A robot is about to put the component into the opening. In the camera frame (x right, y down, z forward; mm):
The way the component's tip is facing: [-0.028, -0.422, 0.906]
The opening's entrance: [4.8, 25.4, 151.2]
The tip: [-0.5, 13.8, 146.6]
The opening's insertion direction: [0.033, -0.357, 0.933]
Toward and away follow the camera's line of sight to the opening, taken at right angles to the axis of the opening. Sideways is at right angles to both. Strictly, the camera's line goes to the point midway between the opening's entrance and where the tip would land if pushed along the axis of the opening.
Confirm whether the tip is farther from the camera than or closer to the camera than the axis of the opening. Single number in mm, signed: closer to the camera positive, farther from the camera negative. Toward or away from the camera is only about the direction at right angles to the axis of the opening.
+12.3
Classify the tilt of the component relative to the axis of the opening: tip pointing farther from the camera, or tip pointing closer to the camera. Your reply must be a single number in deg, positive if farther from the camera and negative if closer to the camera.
-4
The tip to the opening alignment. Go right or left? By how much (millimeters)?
5.6 mm right
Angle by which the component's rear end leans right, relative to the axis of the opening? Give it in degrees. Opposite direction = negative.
+4
